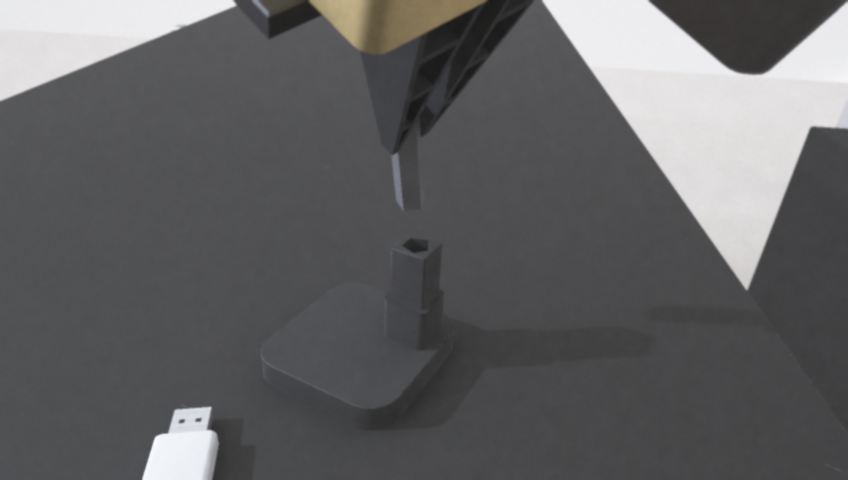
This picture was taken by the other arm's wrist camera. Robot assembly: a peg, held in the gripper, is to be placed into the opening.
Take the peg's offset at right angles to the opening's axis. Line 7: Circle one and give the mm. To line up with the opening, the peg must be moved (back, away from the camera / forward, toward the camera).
Forward, toward the camera, 15.9 mm

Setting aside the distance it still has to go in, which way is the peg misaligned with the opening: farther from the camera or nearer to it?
Farther

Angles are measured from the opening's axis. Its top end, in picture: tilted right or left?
left

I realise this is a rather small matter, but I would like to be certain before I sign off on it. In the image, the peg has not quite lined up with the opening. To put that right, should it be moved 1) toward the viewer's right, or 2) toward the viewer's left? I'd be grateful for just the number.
1

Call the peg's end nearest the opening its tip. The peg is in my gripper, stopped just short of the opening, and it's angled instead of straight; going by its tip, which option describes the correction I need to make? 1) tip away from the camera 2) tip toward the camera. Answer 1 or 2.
2

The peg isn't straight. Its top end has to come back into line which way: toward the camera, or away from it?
away

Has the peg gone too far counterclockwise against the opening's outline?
No

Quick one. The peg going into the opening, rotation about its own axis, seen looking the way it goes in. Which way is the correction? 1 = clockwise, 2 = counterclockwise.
2
